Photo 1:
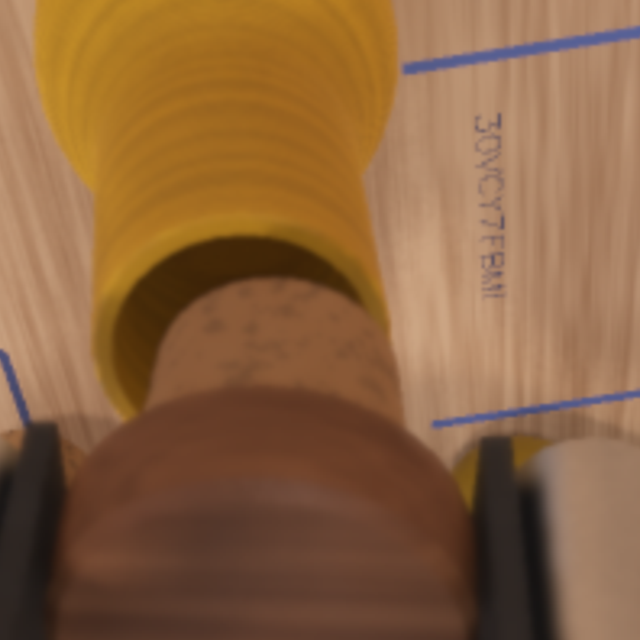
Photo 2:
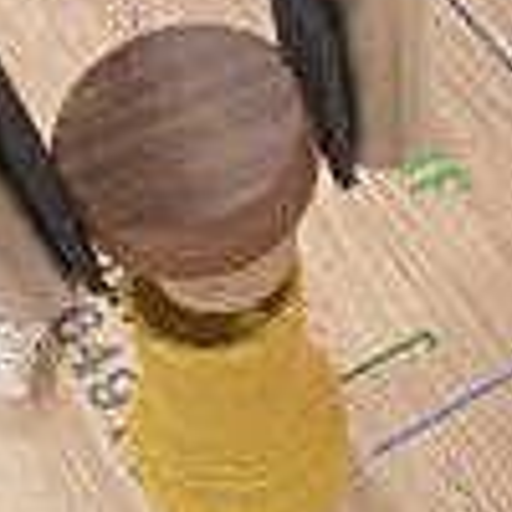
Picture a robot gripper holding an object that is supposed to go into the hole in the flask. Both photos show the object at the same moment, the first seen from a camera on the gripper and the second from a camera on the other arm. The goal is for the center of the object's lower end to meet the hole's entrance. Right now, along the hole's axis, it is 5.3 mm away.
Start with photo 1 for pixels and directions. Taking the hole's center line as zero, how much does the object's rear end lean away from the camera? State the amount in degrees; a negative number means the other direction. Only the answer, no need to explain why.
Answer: 0
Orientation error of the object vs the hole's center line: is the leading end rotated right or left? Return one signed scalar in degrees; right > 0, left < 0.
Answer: 6
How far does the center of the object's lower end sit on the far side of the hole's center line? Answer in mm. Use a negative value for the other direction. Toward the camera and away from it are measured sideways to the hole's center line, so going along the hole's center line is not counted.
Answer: -0.3
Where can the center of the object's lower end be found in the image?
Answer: (278, 384)
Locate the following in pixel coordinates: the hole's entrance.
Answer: (243, 352)
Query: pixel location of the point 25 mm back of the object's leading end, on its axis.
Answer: (265, 601)
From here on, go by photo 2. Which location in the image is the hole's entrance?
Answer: (209, 275)
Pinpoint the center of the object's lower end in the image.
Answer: (223, 245)
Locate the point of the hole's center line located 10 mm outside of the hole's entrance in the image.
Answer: (202, 237)
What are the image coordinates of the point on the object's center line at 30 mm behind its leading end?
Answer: (177, 122)
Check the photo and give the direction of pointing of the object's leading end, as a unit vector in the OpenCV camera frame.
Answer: [0.11, 0.35, 0.93]
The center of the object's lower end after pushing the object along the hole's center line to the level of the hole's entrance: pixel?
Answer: (226, 265)
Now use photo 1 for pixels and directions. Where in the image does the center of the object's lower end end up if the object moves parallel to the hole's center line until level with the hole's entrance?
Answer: (274, 346)
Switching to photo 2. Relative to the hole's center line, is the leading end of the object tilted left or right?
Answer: Right
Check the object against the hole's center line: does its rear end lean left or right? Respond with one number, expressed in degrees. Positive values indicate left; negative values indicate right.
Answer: 6
